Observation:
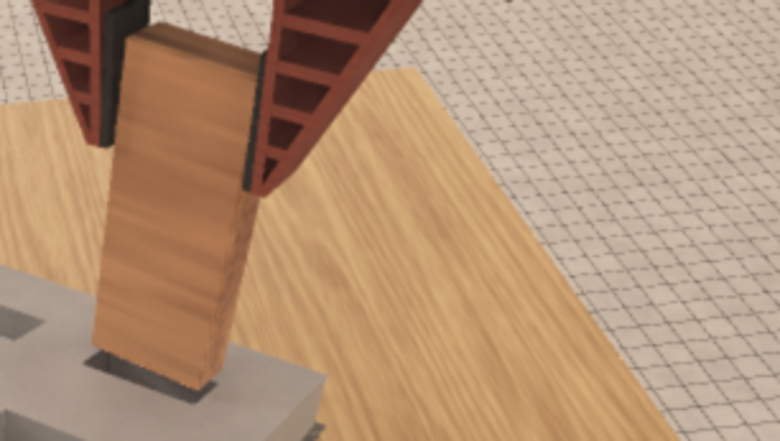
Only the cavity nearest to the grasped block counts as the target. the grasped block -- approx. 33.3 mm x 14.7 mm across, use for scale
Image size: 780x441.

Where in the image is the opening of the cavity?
(150, 373)
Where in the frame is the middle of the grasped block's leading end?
(156, 357)
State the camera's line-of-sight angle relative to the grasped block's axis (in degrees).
57.4
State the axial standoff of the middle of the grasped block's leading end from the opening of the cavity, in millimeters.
3.5
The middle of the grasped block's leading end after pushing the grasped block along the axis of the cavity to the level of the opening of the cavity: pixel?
(154, 369)
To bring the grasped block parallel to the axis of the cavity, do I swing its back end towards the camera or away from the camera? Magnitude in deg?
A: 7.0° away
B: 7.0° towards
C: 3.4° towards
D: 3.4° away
A
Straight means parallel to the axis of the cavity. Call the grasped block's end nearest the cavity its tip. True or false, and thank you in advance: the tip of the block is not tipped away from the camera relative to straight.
False
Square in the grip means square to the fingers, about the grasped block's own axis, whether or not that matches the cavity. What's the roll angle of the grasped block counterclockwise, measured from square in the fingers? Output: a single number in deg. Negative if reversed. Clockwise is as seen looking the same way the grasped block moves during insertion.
-0.2
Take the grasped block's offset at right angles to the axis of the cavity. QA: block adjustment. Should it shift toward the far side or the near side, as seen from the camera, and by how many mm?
Near side, 2.8 mm
